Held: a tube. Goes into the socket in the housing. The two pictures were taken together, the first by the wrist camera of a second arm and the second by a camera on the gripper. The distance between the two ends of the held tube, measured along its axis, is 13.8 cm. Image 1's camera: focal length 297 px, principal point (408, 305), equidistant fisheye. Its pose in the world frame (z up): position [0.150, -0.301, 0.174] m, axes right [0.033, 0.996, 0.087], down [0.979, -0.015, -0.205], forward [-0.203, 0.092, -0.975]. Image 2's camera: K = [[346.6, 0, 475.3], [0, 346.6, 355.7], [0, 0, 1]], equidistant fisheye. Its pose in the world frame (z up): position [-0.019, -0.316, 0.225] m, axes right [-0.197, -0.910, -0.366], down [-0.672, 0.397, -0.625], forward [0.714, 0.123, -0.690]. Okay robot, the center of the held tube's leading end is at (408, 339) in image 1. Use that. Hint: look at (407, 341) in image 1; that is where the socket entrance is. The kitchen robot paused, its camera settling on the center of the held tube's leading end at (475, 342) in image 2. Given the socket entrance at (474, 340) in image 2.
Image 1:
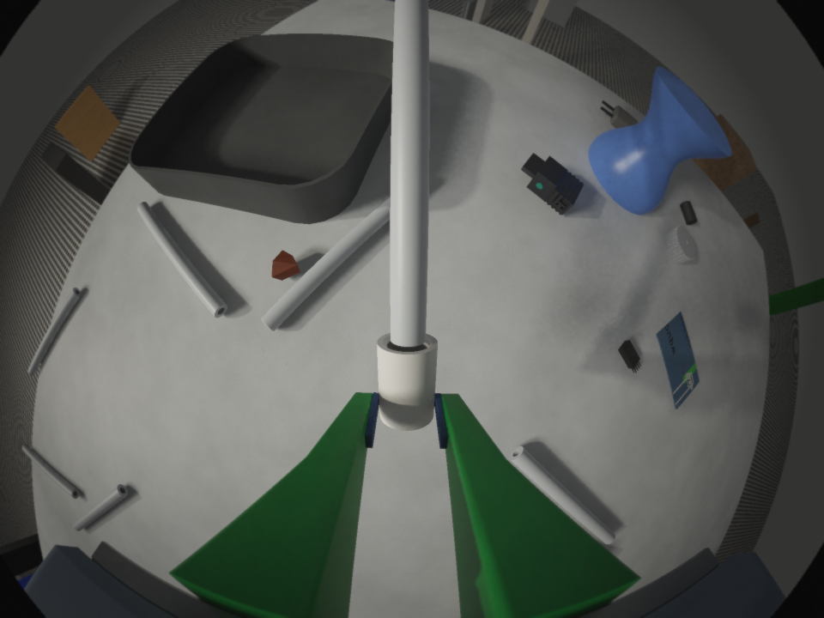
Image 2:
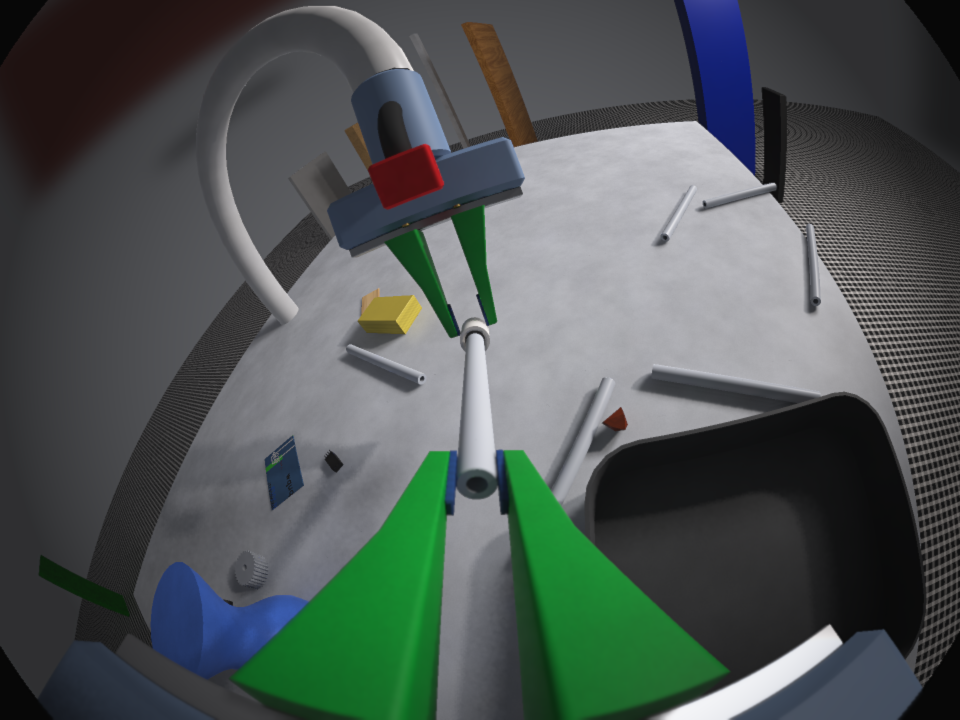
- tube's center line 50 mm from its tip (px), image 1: (409, 174)
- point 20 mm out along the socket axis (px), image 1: (408, 278)
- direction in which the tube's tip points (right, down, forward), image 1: [-0.01, 0.96, 0.27]
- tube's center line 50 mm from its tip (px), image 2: (475, 369)
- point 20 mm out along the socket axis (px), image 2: (475, 350)
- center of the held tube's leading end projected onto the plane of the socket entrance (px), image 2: (475, 341)
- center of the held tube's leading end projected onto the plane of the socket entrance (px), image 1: (408, 340)
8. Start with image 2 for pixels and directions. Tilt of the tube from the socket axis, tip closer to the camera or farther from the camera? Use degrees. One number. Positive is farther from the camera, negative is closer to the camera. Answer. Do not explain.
0
